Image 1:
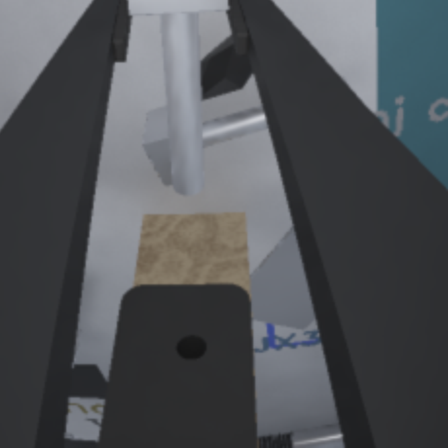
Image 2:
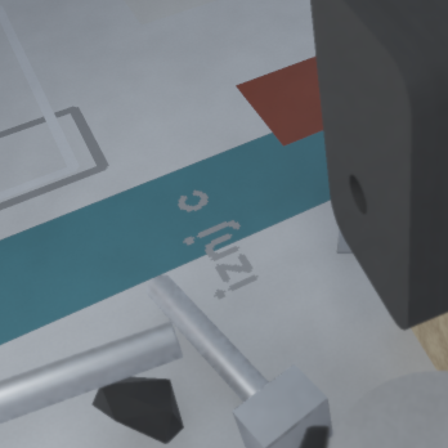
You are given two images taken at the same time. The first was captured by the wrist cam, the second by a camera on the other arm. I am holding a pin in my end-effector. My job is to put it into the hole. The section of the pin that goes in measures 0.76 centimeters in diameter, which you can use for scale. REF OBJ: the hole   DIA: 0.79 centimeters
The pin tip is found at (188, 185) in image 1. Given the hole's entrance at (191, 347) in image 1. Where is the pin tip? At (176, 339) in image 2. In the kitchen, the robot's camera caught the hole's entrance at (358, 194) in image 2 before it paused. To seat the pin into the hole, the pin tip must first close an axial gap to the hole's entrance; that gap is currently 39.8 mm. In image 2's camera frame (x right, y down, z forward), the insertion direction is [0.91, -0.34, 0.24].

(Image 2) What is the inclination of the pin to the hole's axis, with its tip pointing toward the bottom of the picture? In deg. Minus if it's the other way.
1.4

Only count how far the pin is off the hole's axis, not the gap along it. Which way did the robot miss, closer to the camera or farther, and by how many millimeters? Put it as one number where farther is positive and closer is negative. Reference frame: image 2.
+18.1 mm

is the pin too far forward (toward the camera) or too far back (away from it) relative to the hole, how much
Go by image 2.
too far back, 18.1 mm

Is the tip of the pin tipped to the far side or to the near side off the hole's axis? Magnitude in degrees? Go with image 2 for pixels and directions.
0.8 degrees to the near side
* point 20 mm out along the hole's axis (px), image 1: (186, 307)
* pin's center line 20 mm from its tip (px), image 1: (184, 119)
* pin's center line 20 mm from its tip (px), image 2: (73, 375)
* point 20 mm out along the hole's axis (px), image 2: (256, 230)
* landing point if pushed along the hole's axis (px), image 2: (360, 268)
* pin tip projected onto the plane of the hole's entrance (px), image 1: (197, 281)

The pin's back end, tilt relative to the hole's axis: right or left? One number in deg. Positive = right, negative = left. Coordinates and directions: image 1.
1.5

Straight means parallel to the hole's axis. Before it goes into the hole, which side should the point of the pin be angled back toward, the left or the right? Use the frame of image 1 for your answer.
It should be angled back toward the right.

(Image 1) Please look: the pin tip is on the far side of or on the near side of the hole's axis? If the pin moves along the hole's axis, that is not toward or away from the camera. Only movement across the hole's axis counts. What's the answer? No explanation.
far side

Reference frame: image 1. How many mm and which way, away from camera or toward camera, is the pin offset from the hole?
22.5 mm away from the camera.
